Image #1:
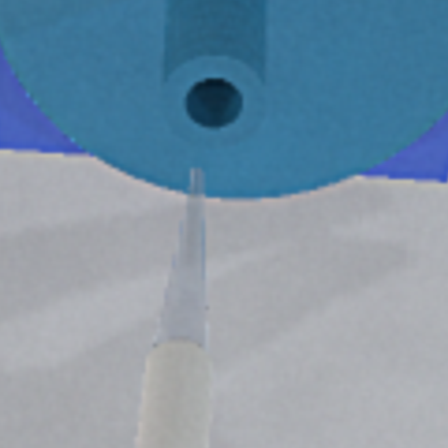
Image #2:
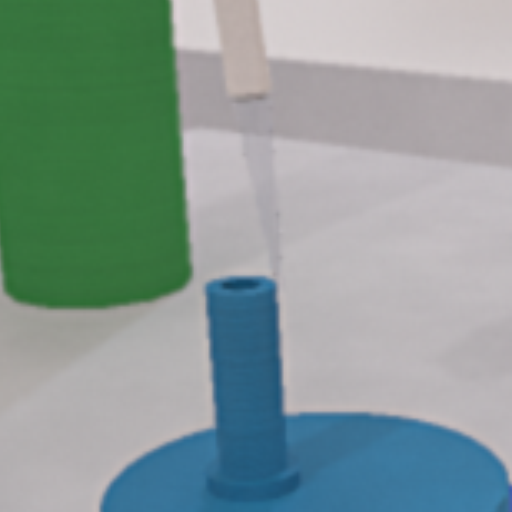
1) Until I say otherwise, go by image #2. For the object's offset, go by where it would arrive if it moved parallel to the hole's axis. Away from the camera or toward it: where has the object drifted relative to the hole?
Toward it
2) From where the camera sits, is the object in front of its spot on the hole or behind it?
in front
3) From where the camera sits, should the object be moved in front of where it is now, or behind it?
behind
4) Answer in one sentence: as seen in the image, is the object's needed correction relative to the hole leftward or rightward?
Its needed correction is leftward.
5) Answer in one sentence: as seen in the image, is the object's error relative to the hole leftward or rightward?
Its error is rightward.
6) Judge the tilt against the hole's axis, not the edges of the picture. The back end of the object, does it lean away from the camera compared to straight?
Yes
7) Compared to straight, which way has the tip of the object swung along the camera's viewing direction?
Toward the camera
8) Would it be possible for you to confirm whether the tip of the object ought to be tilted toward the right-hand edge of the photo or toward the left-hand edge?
It ought to be tilted toward the left-hand edge.
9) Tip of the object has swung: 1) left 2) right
2
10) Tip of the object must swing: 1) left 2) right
1
